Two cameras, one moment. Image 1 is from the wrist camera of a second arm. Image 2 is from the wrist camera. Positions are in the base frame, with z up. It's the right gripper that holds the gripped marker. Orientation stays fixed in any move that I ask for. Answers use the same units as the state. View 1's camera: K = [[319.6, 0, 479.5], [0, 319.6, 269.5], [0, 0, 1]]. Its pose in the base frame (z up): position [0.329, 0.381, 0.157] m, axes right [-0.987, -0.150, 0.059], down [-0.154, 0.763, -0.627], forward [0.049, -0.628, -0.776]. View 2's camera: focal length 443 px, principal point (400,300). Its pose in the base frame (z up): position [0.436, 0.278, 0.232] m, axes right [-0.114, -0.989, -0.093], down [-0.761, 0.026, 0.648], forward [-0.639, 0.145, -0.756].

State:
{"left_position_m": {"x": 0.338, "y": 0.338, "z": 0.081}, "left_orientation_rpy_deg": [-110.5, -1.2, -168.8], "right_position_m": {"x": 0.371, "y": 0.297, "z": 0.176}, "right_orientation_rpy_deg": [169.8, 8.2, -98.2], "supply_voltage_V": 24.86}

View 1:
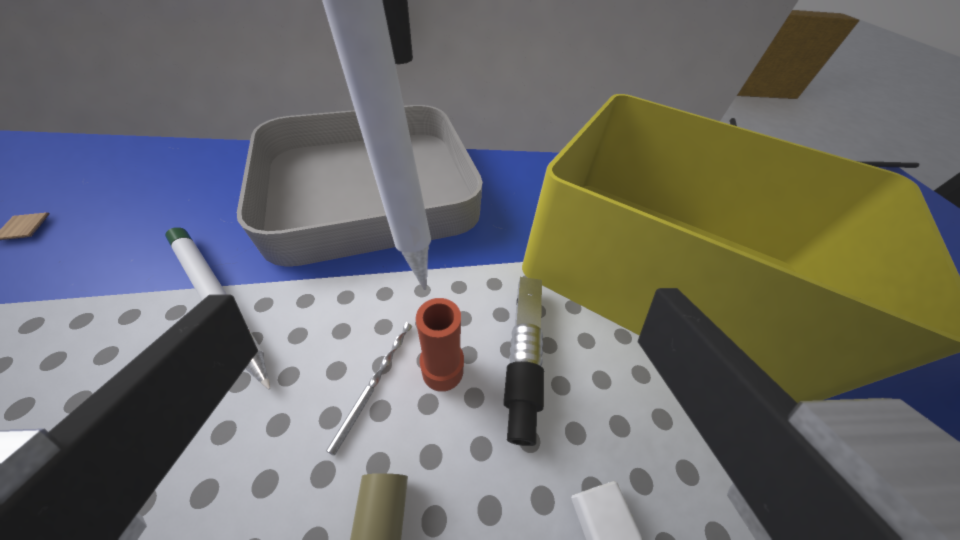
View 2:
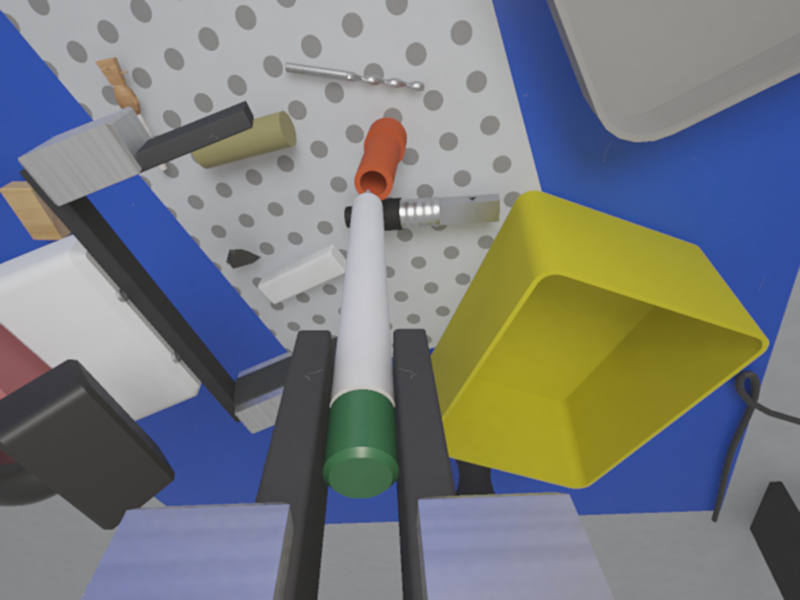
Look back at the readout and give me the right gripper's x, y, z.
{"x": 0.371, "y": 0.297, "z": 0.176}
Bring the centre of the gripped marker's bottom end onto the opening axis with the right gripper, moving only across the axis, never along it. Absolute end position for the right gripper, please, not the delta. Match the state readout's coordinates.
{"x": 0.367, "y": 0.298, "z": 0.176}
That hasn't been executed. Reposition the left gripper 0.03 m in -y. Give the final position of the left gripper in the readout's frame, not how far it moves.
{"x": 0.338, "y": 0.308, "z": 0.081}
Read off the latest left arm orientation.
[-110.5, -1.2, -168.8]
